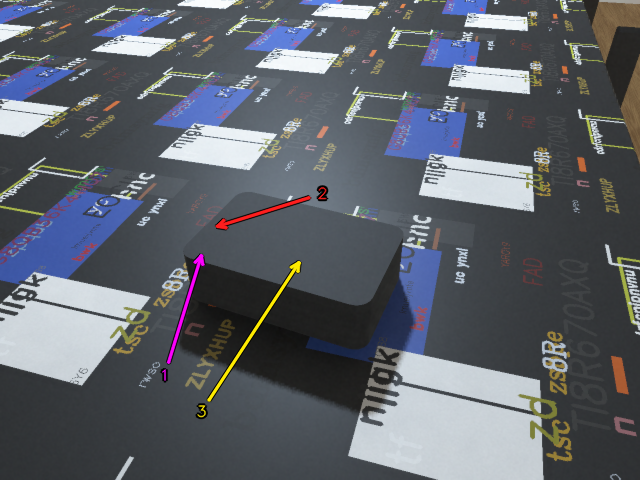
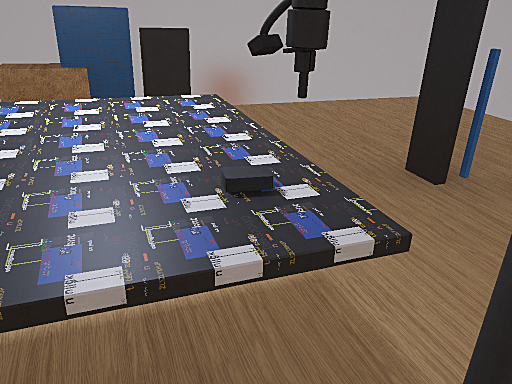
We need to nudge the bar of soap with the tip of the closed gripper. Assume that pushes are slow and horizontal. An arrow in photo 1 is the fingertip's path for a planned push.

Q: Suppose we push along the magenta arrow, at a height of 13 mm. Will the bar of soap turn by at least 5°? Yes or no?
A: Yes
